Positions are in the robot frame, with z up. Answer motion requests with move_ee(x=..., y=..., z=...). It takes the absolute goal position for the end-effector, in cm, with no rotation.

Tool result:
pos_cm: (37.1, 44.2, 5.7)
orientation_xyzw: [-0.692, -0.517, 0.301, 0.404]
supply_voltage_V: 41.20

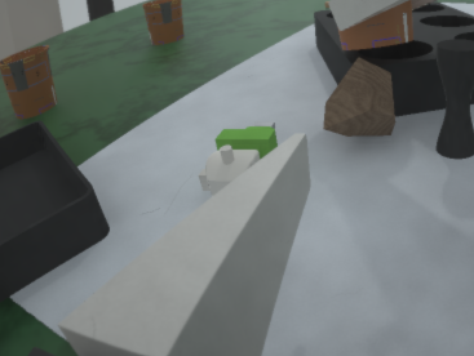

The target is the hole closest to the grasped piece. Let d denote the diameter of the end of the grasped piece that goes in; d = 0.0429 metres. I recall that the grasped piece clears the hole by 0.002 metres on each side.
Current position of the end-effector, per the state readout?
(37.1, 44.2, 5.7)
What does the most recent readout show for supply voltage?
41.20 V
